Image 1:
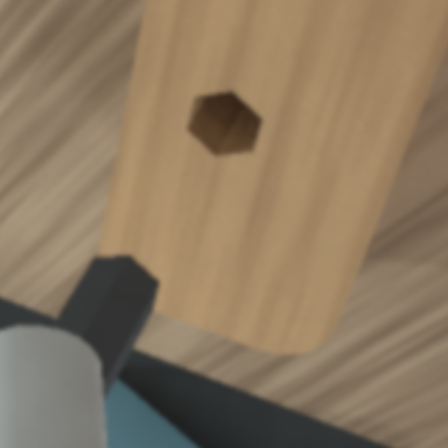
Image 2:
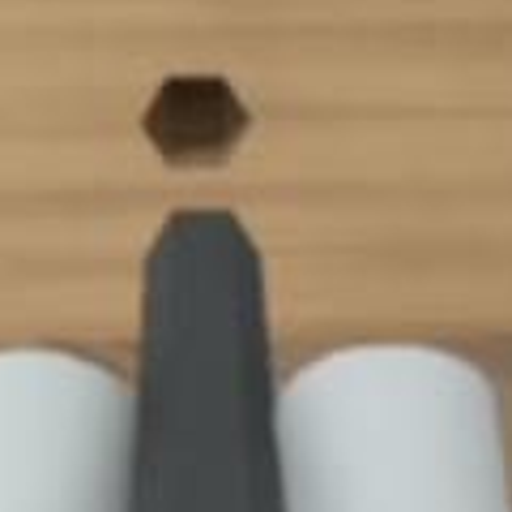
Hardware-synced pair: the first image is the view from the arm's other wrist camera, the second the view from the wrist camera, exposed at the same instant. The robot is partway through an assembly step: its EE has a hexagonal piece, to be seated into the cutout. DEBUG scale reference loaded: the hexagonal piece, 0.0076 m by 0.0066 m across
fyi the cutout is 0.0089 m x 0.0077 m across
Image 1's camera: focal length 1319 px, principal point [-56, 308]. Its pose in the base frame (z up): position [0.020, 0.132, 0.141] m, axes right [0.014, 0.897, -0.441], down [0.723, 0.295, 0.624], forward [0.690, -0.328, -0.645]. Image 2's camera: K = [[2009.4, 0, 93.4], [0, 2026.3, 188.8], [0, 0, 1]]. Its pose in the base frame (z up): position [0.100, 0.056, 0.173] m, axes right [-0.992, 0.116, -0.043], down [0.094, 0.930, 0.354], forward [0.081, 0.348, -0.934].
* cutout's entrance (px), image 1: [223, 124]
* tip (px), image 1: [123, 284]
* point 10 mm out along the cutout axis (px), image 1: [194, 176]
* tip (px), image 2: [202, 256]
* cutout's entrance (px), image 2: [195, 122]
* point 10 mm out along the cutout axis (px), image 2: [196, 166]
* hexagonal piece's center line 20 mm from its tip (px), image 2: [205, 396]
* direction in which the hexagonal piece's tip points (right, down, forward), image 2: [0.04, -0.35, 0.93]
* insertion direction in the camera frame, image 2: [0.04, -0.35, 0.93]
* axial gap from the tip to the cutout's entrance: 28.9 mm
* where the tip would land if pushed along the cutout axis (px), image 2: [199, 113]
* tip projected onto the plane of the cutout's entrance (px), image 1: [218, 119]
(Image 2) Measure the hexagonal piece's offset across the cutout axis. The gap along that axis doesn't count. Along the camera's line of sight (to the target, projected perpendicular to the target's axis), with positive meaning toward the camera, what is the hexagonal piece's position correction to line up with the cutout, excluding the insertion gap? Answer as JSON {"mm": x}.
{"mm": -0.7}
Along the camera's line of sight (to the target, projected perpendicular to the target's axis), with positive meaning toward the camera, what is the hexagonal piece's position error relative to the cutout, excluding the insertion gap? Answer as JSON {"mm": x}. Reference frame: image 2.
{"mm": 0.7}
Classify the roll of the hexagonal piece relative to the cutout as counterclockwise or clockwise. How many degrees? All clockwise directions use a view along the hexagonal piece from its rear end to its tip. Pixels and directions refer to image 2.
0°
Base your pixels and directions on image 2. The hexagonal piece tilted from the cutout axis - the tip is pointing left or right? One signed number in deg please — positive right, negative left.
0
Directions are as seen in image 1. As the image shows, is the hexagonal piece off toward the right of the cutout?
No
